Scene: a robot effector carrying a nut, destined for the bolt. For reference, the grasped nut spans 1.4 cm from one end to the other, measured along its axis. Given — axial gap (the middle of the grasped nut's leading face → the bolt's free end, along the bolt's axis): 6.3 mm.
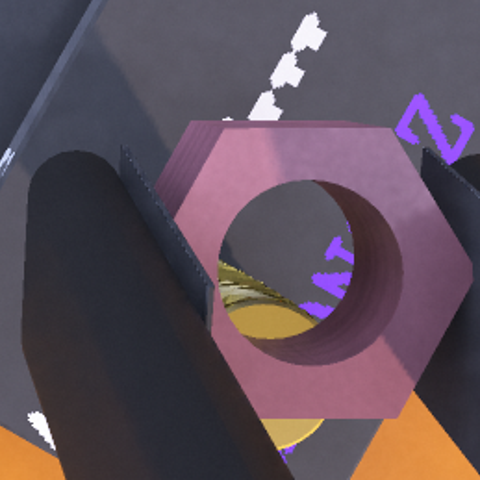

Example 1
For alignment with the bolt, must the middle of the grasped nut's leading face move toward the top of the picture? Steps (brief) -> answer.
Leading end at (268, 253), bolt at (263, 376)
Gap along the axis ≈ 6.3 mm
Pushed straight on, it lands at (249, 242)
Its miss has a component of 134.0 px toward the top of the picture
Scale that way ≈ 9.95 px/mm
Offset = 134.0 / 9.95 = 13.5 mm
So: no

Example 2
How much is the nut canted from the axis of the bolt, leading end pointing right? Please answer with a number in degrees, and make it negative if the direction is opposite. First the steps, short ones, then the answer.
Leading end at (268, 253)
10 mm back along its center line: (298, 267)
If it were straight, that would be at (302, 271)
The difference has a component of 3.4 px left
At about 10.92 px/mm, that's 3.4 / 10.92 = 0.3 mm
Its back end leans asin(0.3 / 10) = 2° that way, so its leading end points right
So: 2

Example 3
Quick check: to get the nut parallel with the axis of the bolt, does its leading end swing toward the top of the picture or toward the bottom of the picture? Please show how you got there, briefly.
Leading end at (268, 253)
10 mm back along its center line: (298, 267)
If it were straight, that would be at (302, 271)
The difference has a component of 4.5 px toward the top of the picture
At about 10.99 px/mm, that's 4.5 / 10.99 = 0.4 mm
Its back end leans asin(0.4 / 10) = 2° that way, so its leading end points toward the bottom of the picture
So: up
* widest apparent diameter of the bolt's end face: 144 px
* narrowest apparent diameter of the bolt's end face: 142 px
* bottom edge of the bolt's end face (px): (263, 448)
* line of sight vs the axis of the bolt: 21°
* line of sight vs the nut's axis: 17°
